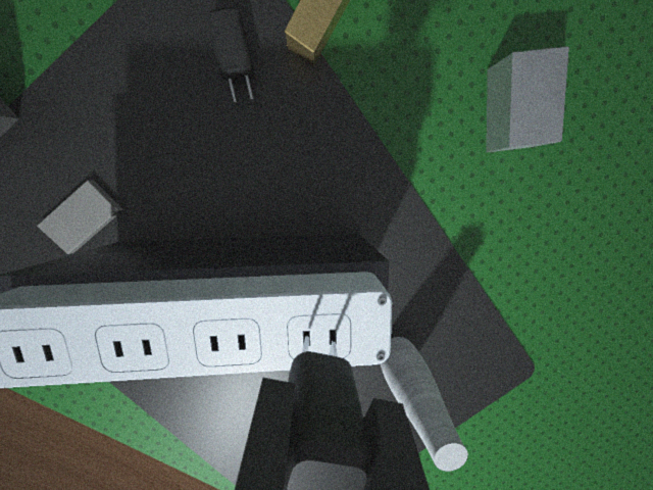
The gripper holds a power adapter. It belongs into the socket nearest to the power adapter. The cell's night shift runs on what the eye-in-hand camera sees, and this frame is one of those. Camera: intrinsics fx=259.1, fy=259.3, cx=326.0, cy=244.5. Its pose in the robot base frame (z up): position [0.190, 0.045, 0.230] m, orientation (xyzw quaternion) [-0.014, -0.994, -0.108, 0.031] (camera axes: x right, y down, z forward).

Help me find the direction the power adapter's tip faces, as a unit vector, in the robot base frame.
[0.00, 0.00, -1.00]

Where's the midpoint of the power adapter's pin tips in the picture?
(318, 344)

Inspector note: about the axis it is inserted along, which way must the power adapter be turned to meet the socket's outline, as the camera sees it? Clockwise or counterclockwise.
counterclockwise

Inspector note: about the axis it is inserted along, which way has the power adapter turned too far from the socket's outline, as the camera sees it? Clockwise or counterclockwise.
clockwise

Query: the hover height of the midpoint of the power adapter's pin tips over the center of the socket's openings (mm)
4.9

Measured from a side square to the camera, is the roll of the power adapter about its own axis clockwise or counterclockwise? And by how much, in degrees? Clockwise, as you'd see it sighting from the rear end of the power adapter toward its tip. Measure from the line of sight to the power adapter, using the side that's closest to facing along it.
18° clockwise

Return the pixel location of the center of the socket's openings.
(319, 337)

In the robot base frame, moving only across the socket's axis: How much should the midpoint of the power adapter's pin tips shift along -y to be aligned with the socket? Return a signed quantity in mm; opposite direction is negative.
0.4

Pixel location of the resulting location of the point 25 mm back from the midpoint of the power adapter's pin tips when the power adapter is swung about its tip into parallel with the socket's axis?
(321, 384)

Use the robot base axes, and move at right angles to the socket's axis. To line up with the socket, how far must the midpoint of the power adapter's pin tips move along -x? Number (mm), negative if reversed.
0.6

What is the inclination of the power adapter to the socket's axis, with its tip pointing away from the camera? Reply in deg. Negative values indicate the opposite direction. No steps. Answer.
0

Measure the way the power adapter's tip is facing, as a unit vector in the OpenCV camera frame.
[-0.06, -0.21, 0.97]
